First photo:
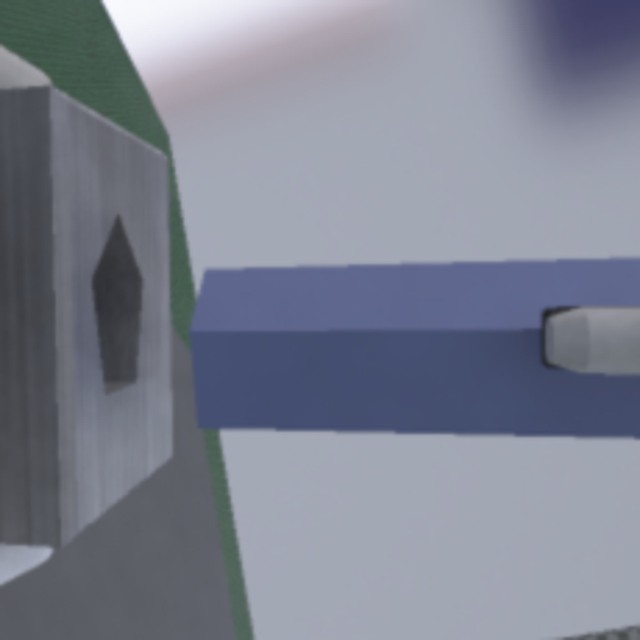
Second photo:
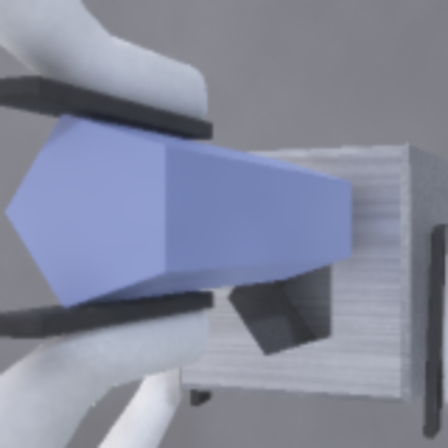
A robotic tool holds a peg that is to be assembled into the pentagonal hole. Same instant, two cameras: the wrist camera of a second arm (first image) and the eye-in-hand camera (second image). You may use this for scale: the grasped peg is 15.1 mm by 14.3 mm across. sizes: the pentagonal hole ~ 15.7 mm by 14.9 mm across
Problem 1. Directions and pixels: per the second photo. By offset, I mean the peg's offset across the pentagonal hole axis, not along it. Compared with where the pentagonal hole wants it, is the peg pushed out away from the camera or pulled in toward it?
Pulled in

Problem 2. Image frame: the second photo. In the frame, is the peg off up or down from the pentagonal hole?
up

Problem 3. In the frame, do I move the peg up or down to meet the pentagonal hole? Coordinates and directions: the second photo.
down

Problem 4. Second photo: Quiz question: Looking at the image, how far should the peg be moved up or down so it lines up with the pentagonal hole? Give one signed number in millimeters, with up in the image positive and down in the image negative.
-10 mm
